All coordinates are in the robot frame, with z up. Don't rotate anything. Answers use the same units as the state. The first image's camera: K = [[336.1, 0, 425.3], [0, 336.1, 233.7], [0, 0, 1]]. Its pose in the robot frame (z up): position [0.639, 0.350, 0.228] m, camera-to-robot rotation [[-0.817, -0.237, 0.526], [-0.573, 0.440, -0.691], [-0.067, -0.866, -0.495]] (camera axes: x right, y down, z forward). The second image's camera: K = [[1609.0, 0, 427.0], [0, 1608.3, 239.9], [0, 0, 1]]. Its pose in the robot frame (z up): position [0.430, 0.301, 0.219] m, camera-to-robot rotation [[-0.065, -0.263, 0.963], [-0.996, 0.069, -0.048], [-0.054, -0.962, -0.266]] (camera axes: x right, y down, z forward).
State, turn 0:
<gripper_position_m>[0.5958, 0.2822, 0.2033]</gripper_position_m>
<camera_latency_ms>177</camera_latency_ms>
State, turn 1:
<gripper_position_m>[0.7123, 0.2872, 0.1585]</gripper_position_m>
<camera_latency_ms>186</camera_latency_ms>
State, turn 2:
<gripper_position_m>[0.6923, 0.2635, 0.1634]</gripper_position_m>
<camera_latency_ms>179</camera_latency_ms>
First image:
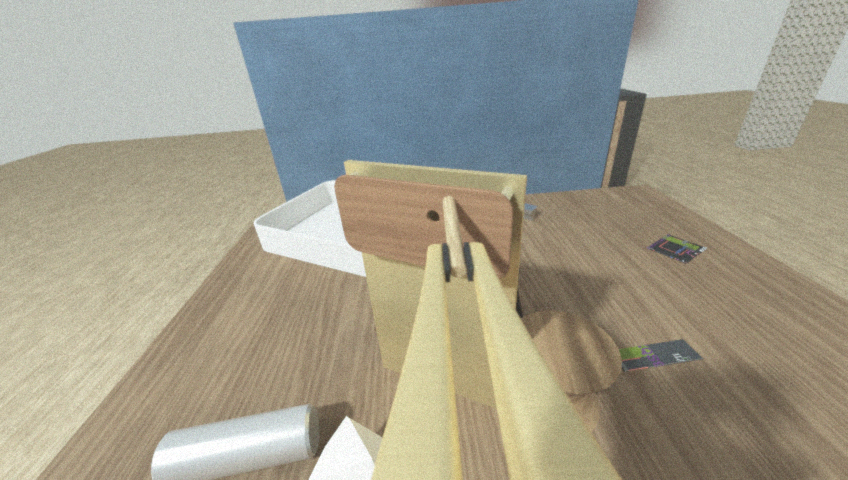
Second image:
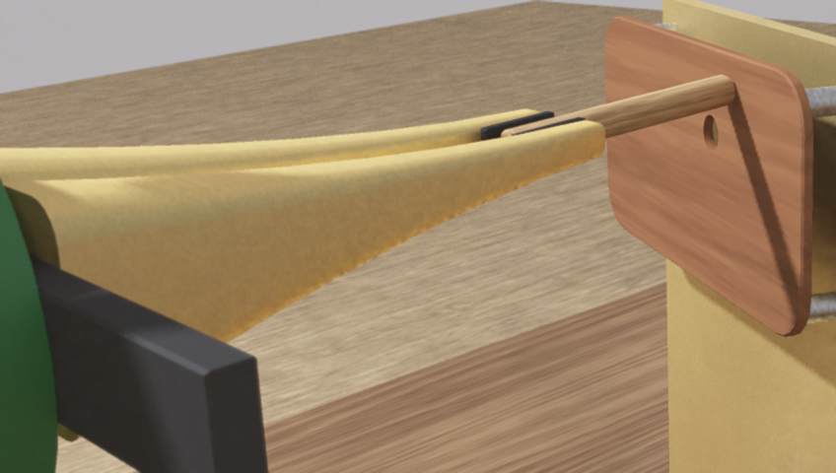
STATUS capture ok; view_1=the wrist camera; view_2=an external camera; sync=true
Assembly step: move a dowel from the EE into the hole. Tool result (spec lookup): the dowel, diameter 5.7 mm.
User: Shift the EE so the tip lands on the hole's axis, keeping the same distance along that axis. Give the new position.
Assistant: [0.7012, 0.2651, 0.1536]

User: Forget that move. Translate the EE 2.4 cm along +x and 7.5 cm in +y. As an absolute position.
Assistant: [0.7163, 0.3385, 0.1634]

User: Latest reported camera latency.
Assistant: 179 ms
